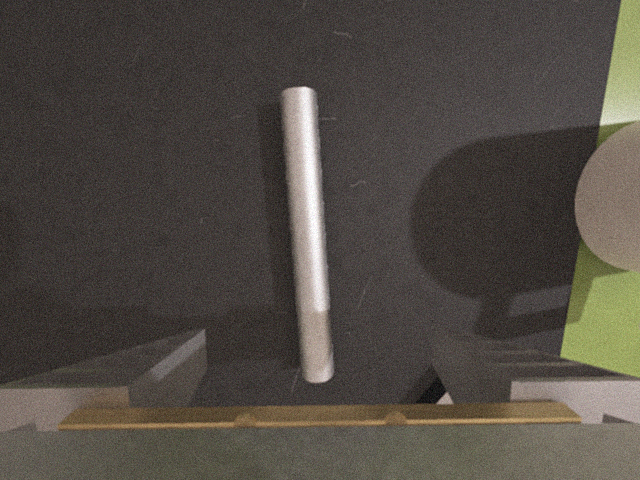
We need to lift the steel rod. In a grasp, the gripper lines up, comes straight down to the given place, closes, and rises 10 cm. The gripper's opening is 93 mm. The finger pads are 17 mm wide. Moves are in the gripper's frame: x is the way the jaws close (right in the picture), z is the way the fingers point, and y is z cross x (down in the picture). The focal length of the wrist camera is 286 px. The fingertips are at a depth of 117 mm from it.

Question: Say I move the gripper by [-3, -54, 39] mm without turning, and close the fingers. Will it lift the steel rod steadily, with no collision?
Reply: Yes
